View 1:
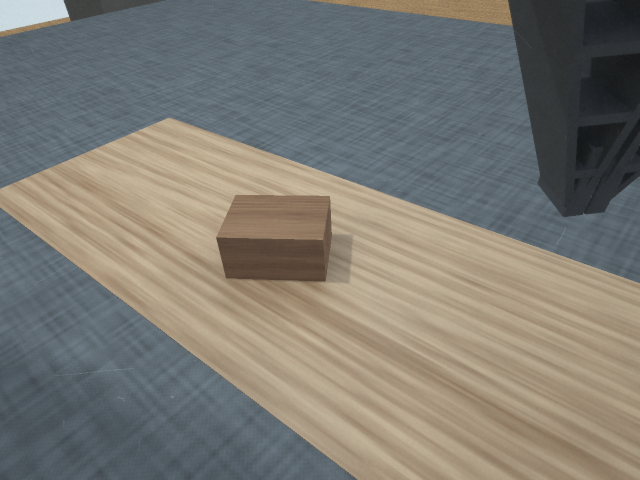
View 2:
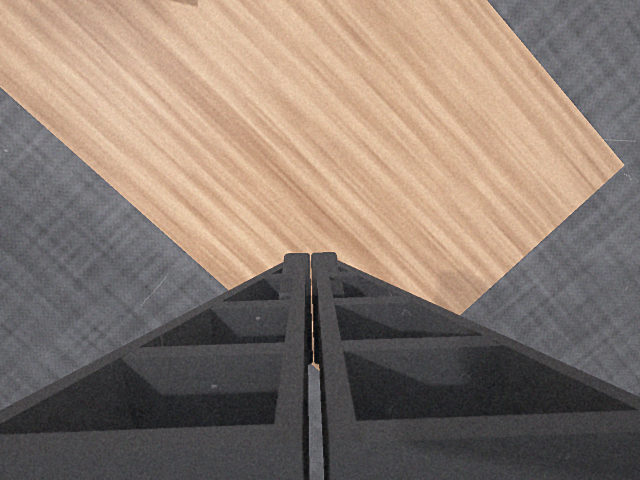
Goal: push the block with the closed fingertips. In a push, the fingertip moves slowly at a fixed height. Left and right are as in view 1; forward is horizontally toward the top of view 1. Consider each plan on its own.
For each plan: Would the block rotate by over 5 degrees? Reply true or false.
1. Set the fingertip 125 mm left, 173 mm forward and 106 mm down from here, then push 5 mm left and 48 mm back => true
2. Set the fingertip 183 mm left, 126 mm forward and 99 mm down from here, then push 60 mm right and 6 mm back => true
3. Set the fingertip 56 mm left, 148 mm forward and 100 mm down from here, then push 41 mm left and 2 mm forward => true
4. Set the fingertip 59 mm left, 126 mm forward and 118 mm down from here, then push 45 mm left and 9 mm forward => true
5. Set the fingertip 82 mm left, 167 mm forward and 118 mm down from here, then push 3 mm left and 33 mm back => true
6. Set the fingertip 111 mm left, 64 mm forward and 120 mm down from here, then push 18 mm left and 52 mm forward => true
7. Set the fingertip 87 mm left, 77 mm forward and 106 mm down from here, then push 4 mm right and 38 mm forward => true
